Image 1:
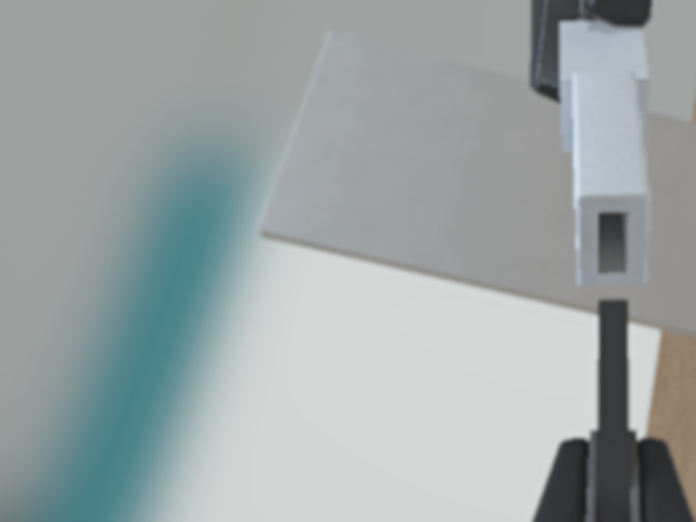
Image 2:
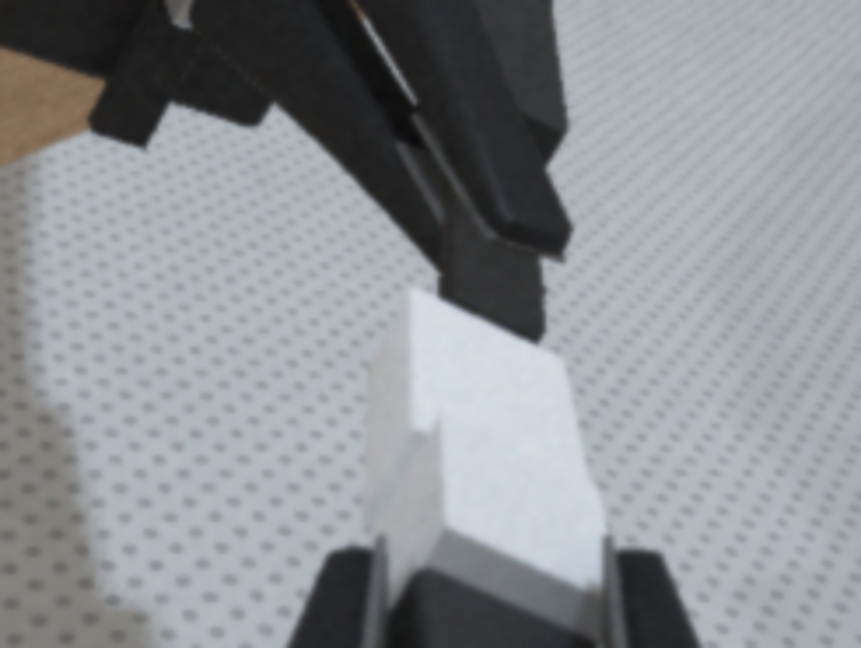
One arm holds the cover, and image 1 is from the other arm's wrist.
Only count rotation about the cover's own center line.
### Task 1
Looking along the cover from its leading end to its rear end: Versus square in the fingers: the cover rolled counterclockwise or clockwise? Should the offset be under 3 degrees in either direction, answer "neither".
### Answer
Counterclockwise

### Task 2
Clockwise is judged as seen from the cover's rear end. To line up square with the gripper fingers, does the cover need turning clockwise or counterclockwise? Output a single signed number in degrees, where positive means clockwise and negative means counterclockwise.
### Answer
-28.4

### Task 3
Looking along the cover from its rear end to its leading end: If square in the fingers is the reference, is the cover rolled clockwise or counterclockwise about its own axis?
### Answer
Clockwise

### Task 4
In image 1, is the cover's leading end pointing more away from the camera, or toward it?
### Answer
Toward
